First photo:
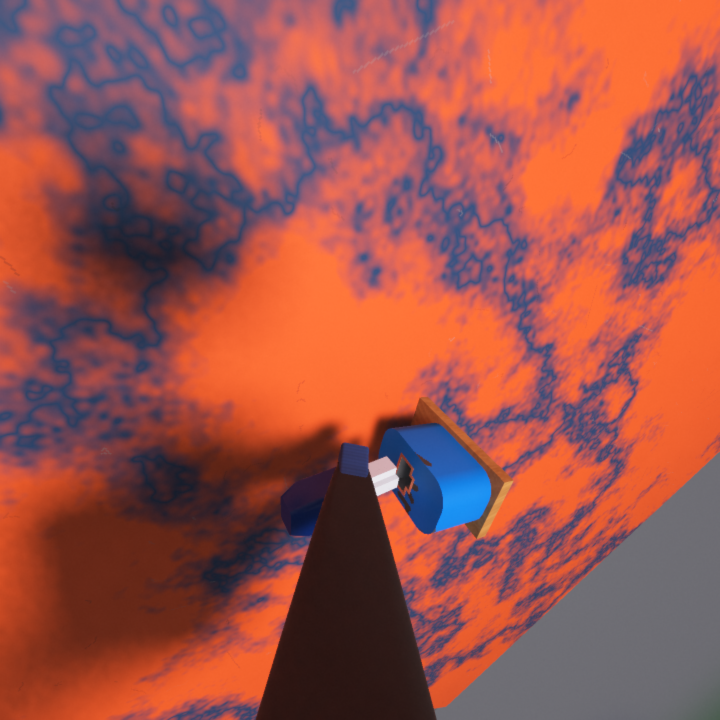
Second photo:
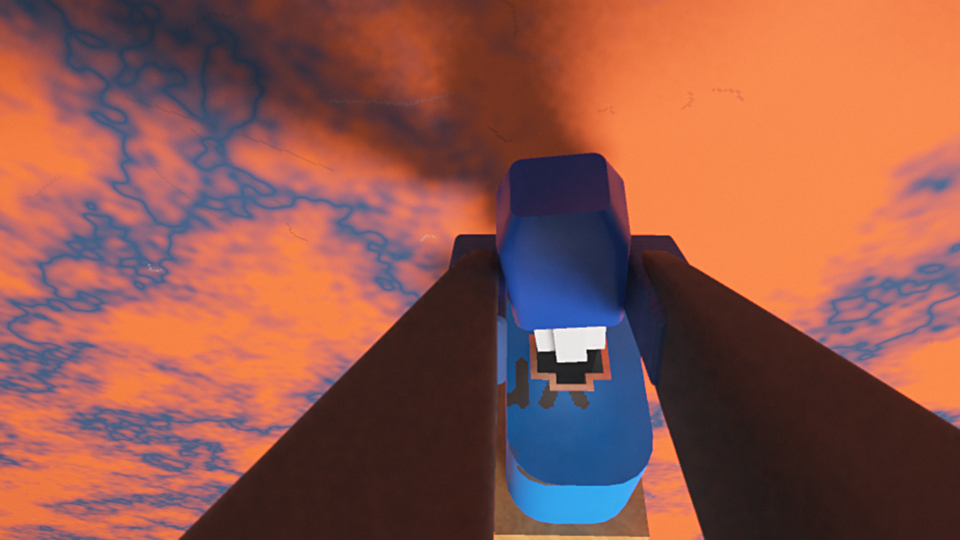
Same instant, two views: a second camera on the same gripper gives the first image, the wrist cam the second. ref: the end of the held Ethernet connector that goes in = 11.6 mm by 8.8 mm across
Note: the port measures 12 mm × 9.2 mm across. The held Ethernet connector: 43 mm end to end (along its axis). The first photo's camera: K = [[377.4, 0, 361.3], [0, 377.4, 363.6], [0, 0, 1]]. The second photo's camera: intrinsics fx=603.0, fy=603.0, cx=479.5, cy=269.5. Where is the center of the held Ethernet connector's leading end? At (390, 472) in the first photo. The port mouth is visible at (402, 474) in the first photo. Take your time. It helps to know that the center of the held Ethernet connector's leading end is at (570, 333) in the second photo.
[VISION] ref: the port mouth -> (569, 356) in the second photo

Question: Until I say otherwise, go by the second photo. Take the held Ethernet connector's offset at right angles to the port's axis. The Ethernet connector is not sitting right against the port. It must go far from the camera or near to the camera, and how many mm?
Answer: Near to the camera, by 2 mm.
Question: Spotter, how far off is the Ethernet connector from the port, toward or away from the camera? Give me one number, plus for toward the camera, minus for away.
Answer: -2 mm
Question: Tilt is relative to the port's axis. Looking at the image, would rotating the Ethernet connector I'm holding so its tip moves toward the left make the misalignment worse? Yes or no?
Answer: No
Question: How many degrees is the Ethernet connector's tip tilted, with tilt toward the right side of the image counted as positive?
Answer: 6°
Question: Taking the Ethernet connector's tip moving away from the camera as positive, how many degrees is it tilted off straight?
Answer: 8°
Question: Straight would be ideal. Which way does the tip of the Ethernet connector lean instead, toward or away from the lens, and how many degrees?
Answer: Away from the lens, 8°
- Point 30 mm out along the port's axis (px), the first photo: (332, 488)
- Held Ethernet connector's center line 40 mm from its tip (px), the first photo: (293, 512)
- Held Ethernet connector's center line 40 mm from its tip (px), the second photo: (559, 198)
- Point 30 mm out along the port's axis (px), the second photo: (587, 254)
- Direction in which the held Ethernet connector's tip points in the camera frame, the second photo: [0.16, 0.51, 0.85]
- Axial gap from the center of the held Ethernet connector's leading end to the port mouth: 5 mm
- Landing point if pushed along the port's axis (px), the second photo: (568, 346)
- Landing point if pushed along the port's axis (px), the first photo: (399, 470)
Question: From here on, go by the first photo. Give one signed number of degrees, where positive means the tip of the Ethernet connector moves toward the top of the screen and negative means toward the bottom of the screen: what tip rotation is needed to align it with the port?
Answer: -10
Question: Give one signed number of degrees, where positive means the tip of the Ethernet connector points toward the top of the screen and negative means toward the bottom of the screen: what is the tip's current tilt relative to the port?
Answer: 10
